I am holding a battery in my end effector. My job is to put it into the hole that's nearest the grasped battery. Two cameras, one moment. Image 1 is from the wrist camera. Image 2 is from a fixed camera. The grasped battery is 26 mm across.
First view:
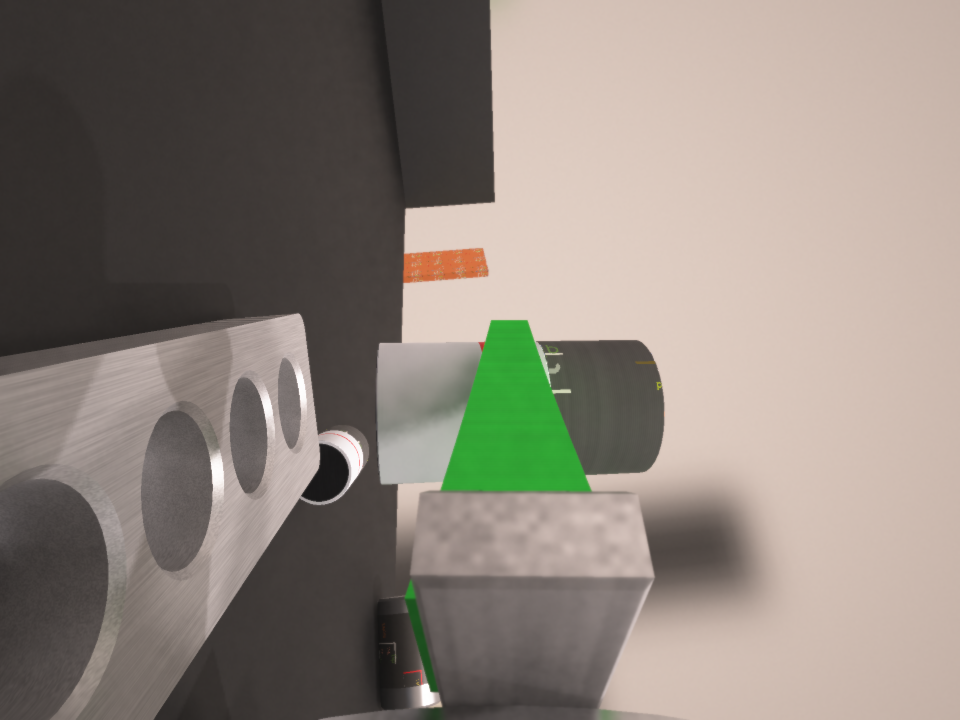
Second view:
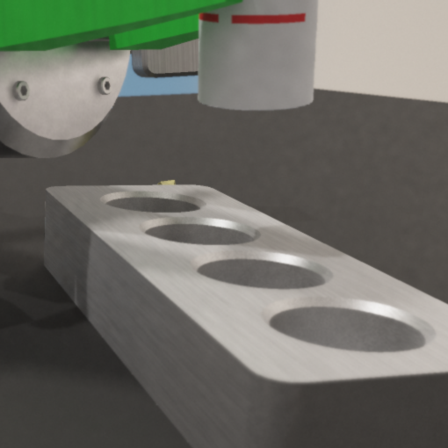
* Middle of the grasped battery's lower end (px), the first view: (379, 413)
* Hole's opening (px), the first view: (188, 487)
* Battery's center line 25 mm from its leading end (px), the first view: (511, 409)
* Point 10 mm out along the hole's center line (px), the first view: (248, 481)
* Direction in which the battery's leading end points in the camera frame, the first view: [-0.99, 0.02, -0.14]
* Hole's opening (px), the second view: (199, 230)
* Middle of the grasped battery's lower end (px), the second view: (254, 101)
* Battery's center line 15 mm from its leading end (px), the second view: (257, 34)
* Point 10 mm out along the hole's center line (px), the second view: (202, 189)
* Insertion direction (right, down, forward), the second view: [-0.04, 0.97, 0.25]
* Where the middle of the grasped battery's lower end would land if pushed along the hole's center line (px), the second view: (243, 237)
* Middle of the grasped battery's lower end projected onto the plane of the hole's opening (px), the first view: (201, 429)

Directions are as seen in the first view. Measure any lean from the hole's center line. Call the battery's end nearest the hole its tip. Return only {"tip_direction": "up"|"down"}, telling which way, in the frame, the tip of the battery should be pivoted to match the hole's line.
{"tip_direction": "down"}

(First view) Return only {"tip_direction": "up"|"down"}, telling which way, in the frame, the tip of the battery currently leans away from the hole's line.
{"tip_direction": "up"}

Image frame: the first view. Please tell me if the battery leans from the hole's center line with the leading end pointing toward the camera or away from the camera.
Toward

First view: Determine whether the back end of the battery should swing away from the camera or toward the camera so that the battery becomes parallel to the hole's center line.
Toward

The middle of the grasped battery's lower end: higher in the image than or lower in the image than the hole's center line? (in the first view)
Higher

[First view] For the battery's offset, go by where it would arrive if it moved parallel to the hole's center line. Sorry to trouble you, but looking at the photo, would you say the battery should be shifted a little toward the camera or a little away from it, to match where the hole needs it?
toward

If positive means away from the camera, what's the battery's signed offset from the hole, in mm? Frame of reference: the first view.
+6 mm
